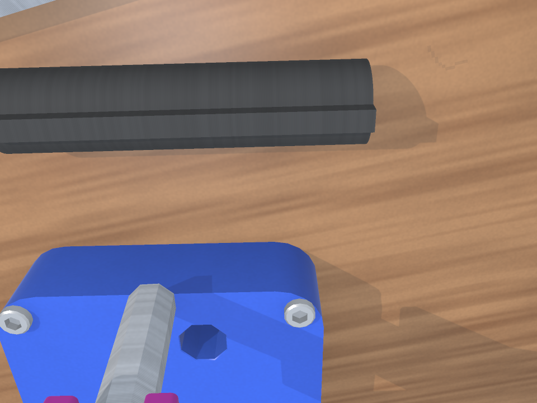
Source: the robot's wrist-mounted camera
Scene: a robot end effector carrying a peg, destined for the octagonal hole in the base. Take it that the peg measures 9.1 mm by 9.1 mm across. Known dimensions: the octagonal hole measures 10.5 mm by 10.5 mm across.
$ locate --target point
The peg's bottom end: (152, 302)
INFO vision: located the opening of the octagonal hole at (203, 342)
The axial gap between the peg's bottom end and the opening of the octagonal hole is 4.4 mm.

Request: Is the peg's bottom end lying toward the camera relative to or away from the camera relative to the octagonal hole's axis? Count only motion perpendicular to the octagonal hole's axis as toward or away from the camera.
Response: toward

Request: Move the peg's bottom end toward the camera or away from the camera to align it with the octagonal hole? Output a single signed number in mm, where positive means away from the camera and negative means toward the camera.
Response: 13.0

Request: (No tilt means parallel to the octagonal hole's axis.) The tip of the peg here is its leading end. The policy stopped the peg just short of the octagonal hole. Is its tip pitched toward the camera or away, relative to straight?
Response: Its tip is pitched away from the camera.

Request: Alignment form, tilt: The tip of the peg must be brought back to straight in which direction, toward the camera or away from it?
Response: The tip must be brought back 2.5° toward the camera.

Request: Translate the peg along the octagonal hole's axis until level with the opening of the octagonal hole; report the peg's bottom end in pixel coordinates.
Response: (156, 288)
